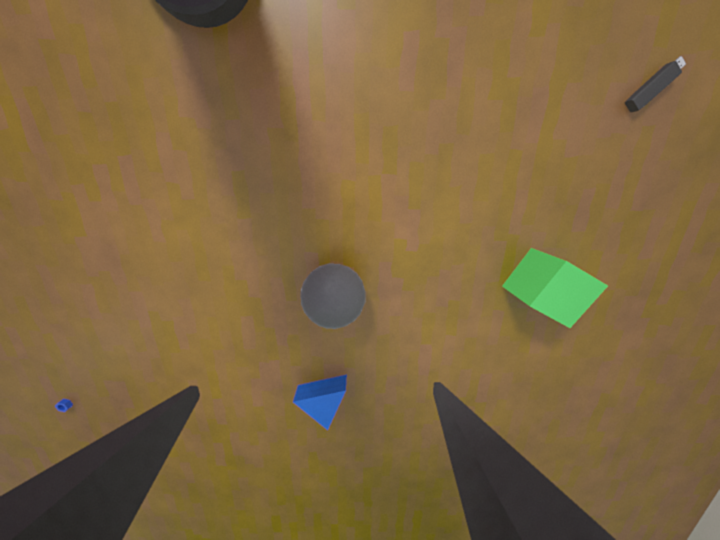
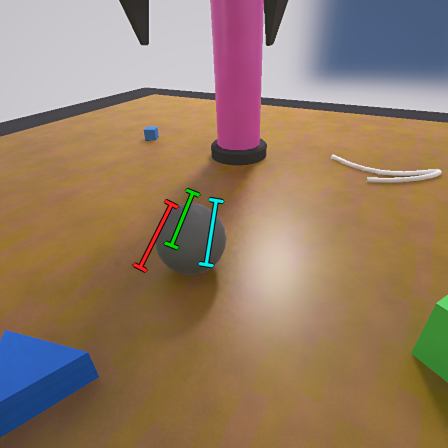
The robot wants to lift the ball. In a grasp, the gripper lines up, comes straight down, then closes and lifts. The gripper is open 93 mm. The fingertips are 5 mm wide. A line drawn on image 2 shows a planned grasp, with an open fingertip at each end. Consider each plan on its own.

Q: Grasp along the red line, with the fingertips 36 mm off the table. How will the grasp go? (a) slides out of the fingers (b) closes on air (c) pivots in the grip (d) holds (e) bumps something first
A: a

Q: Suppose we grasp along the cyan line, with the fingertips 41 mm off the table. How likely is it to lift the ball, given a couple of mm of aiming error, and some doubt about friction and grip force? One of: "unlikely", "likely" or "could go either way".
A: unlikely
